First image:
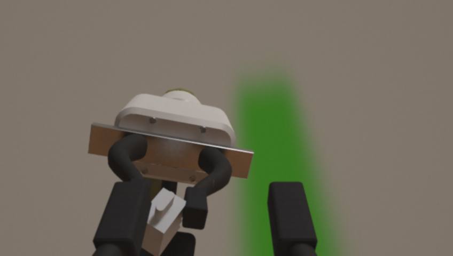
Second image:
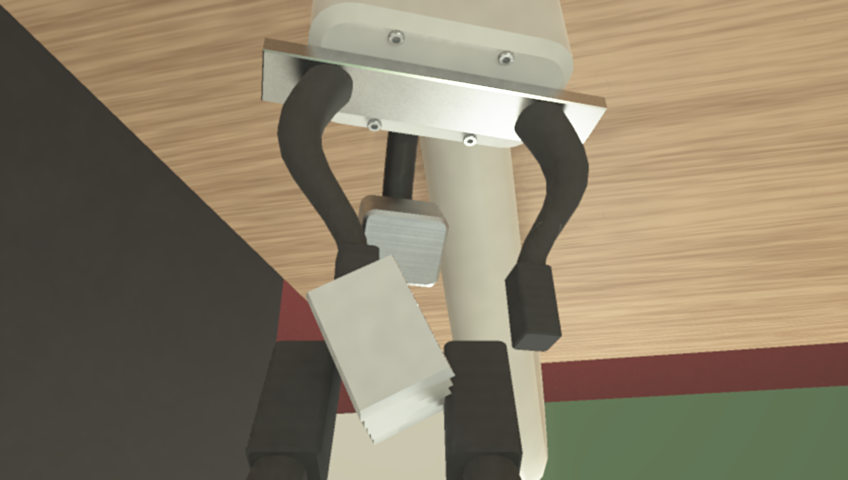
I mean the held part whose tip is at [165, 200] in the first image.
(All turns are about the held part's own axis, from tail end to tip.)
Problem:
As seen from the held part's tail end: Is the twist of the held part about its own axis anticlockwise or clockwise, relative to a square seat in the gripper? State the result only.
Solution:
anticlockwise
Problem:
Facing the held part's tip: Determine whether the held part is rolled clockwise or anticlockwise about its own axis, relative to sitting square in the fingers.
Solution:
clockwise
